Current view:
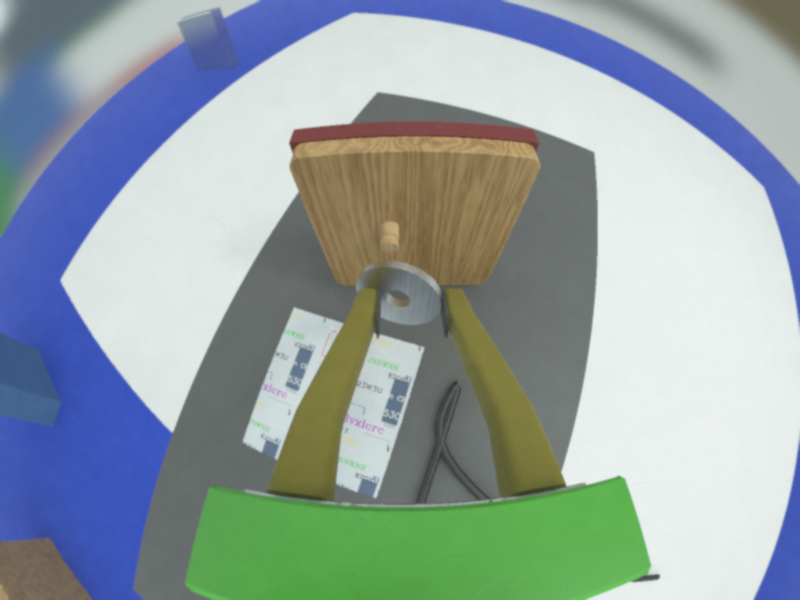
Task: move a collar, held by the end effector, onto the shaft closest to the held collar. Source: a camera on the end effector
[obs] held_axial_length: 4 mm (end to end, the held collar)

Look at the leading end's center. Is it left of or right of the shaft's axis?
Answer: Right
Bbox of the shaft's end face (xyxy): [380, 243, 398, 252]
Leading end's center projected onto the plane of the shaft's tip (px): (399, 243)
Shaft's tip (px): (389, 248)
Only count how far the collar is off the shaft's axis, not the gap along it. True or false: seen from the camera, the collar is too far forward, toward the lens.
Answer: True
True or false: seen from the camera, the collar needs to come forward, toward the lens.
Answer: False
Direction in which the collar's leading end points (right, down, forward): [0.26, -0.76, 0.59]
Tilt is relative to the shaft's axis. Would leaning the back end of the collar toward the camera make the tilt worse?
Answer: Yes
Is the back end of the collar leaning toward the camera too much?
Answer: Yes
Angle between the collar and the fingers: 22 degrees
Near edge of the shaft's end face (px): (389, 243)
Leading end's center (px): (399, 291)
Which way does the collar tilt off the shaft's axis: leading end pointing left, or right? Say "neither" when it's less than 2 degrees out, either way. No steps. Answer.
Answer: Right
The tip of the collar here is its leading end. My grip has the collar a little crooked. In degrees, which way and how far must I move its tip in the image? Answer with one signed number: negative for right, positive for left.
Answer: 16°
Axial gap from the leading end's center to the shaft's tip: 27.4 mm
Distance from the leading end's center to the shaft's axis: 6.7 mm
